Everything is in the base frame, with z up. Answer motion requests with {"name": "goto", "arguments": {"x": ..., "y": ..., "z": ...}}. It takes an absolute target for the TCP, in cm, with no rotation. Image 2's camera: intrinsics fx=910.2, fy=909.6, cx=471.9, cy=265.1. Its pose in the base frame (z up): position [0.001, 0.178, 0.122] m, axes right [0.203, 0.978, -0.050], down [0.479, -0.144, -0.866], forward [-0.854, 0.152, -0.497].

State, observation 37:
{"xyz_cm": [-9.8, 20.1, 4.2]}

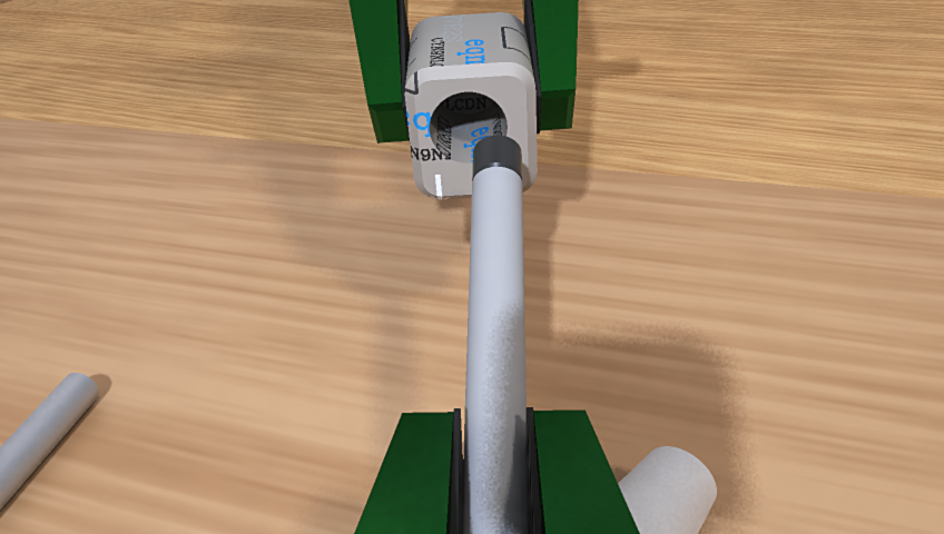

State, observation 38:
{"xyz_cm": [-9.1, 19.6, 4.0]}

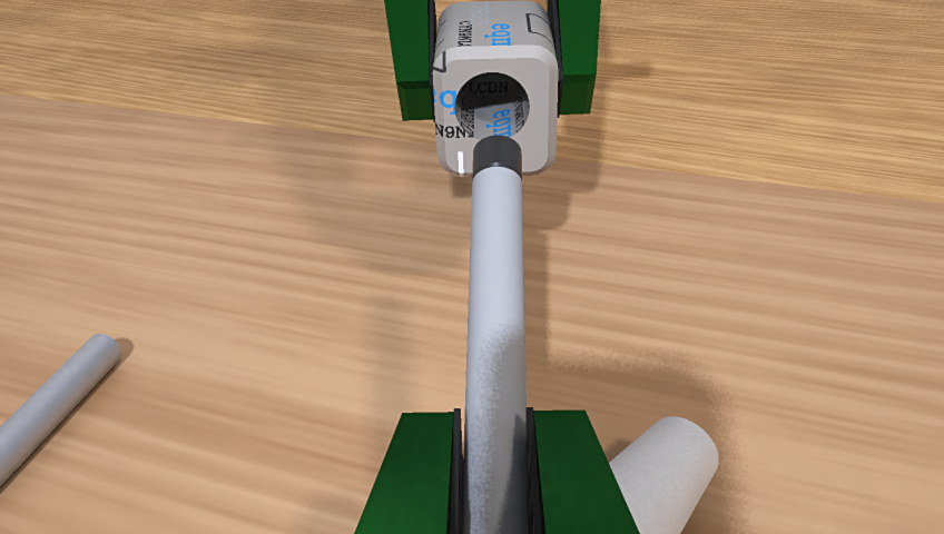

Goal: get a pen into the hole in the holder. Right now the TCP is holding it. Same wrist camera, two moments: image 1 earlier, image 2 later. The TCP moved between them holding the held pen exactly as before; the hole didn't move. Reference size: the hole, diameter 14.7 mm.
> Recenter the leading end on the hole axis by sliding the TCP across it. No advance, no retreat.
{"name": "goto", "arguments": {"x": -9.1, "y": 19.5, "z": 3.8}}
